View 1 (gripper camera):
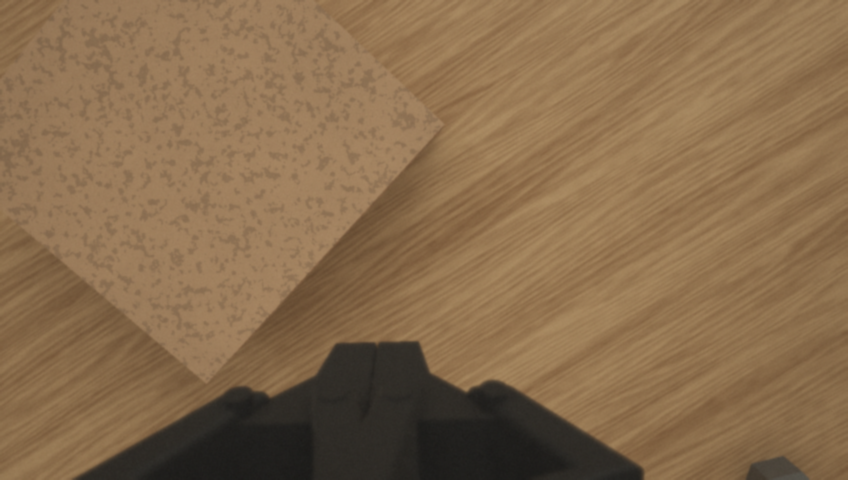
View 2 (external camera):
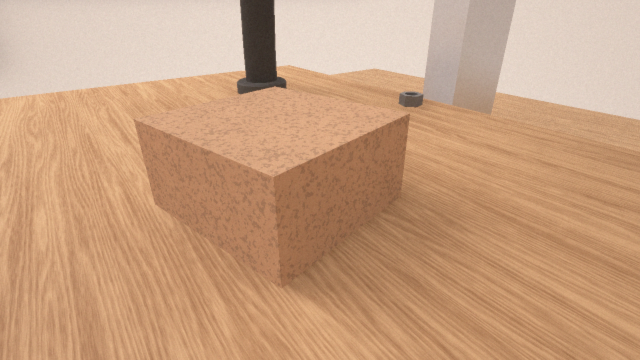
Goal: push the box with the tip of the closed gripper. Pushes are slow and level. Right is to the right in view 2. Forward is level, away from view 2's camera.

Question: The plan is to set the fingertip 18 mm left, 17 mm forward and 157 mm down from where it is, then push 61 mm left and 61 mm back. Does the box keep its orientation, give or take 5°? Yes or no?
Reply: No
